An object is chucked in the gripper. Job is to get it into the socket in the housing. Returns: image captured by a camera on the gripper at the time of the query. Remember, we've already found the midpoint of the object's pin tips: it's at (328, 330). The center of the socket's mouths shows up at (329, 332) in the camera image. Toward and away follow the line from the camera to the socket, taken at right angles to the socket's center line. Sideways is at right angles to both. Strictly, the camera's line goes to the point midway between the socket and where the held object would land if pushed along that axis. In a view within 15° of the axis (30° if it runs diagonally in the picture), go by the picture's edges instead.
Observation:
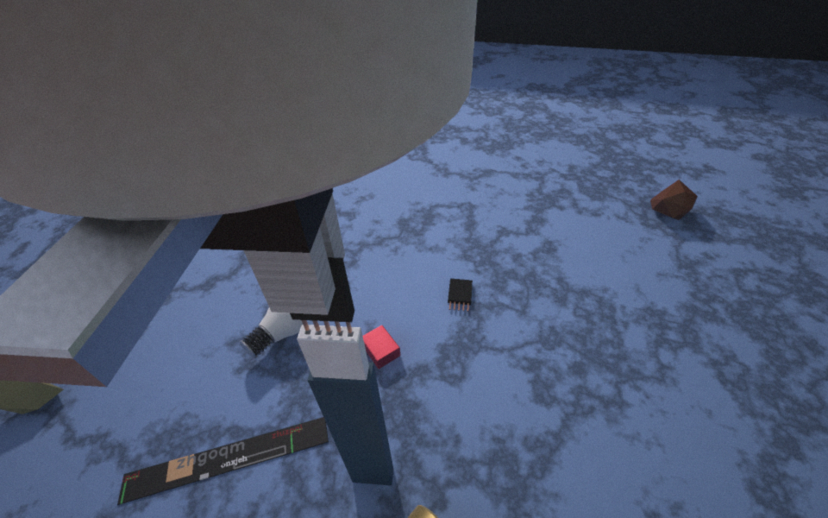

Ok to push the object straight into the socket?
Yes. It's lined up and straight, so slide it straight in.
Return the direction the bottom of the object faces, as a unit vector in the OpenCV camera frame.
[0.04, 0.71, 0.70]
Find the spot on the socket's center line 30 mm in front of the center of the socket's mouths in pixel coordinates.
(309, 268)
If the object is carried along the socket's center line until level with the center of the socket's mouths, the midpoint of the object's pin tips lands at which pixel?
(329, 332)
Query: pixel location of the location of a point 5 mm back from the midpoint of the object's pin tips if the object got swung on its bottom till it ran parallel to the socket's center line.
(325, 321)
